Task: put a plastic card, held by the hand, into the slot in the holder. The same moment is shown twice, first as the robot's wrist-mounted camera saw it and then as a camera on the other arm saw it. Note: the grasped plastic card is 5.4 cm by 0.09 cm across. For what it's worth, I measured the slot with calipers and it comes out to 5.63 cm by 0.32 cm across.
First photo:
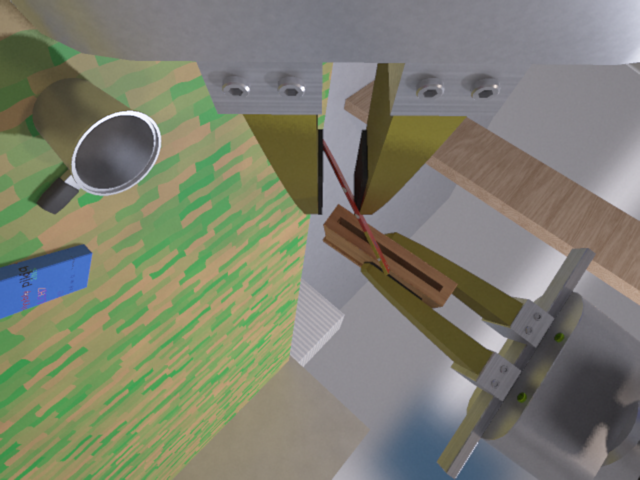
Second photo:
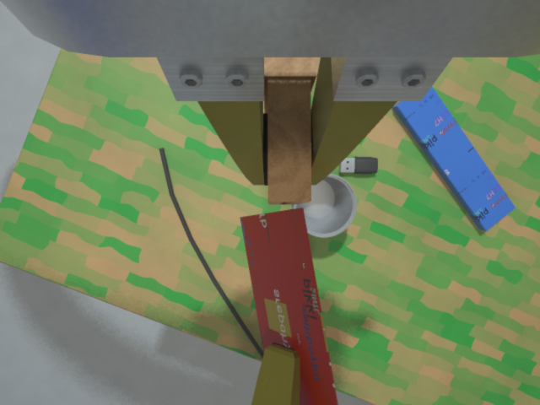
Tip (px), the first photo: (362,215)
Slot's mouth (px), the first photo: (389,253)
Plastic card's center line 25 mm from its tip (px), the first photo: (358,209)
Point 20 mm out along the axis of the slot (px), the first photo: (393,245)
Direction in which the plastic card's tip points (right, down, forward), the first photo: [0.16, 0.05, 0.99]
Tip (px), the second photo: (266,213)
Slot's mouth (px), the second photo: (284,203)
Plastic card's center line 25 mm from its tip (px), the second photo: (277,270)
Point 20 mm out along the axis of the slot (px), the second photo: (284,257)
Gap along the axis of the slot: 3.7 mm
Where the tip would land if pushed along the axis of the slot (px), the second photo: (266,204)
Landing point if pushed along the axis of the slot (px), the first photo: (362,217)
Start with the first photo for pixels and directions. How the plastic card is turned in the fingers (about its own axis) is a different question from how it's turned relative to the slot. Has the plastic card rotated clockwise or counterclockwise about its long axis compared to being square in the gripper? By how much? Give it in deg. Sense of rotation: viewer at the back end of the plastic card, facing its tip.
Counterclockwise, 27 deg
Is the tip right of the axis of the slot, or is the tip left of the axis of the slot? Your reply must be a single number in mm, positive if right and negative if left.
-12.0
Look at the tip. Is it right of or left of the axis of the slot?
Left
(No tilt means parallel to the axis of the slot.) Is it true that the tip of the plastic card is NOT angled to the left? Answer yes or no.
yes
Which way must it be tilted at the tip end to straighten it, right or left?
left
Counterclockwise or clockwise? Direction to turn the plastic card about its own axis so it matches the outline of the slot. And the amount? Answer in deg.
Counterclockwise, 29 deg
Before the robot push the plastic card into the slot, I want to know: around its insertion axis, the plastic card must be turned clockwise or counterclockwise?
Counterclockwise
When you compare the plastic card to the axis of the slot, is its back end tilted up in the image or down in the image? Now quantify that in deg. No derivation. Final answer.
Down, 8 deg
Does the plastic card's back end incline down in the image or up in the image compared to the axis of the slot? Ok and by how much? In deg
Down, 8 deg
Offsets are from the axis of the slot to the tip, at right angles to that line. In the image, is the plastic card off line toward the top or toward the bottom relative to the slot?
Toward the top
